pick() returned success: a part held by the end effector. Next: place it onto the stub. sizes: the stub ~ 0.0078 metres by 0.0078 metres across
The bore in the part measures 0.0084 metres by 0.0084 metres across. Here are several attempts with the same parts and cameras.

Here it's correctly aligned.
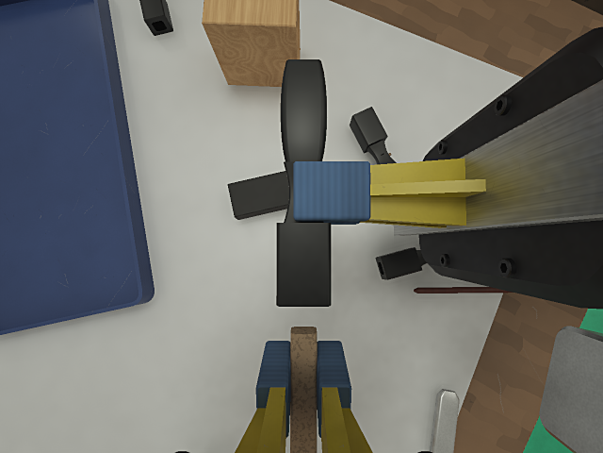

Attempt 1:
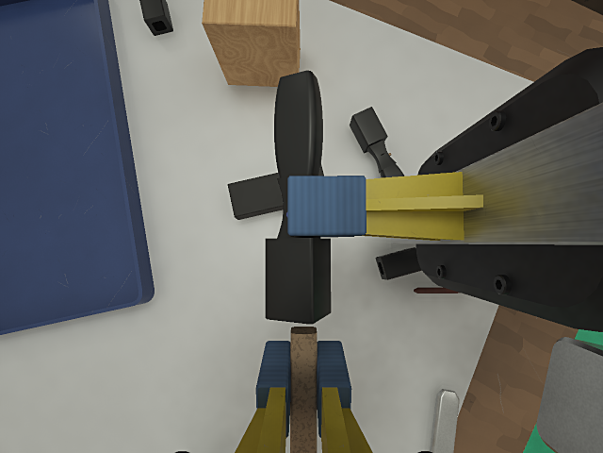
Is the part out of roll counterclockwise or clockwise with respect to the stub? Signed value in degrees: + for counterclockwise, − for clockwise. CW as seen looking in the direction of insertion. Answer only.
-25
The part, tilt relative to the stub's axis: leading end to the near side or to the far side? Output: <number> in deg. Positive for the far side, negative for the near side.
0
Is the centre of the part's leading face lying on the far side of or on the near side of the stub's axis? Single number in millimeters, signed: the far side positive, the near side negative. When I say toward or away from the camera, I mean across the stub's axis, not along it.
0.0
